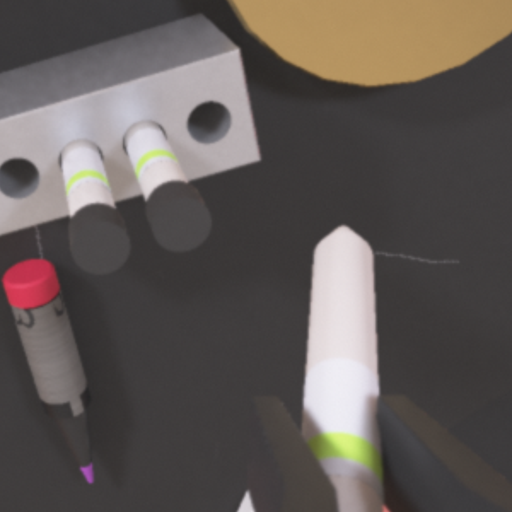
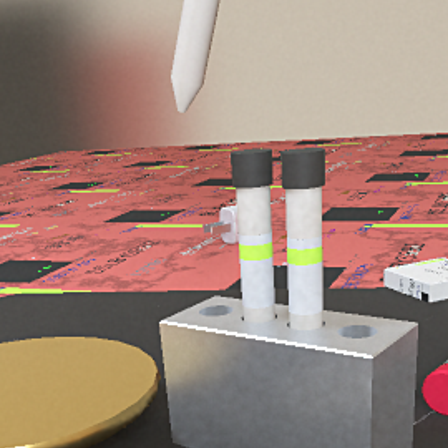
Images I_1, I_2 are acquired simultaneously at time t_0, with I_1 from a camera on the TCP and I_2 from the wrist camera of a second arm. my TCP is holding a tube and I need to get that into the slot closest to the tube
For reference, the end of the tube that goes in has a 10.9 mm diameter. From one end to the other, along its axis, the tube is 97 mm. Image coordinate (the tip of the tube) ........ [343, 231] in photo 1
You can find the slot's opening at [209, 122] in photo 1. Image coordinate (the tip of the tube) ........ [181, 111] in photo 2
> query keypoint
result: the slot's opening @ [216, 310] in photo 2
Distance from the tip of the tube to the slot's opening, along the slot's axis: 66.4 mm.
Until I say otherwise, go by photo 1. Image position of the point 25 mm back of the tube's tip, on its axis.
[342, 301]
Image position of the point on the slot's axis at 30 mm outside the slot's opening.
[236, 161]
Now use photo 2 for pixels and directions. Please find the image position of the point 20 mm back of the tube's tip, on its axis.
[193, 46]
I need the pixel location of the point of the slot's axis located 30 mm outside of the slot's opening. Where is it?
[209, 226]
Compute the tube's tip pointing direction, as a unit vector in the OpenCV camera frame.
[-0.20, 0.77, 0.61]
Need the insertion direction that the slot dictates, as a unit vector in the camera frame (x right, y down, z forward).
[0.08, 0.90, 0.43]
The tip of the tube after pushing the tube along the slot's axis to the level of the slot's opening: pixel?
[198, 302]
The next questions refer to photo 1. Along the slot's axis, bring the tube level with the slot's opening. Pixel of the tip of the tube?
[255, 127]
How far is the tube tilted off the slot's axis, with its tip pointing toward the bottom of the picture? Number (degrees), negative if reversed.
-5
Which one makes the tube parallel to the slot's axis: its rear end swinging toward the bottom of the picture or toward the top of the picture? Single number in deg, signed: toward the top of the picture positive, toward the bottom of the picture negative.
5
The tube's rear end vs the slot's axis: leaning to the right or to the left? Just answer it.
left
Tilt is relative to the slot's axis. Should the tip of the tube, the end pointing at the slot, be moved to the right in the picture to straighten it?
No
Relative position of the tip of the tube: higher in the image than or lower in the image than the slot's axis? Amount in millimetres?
1.7 mm lower
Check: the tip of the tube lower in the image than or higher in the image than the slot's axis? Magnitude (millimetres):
1.7 mm lower
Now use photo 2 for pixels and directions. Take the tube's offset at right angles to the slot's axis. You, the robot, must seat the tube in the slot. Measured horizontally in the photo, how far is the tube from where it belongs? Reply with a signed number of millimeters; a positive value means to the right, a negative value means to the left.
-6.4 mm
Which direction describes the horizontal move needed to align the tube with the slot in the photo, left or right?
Right
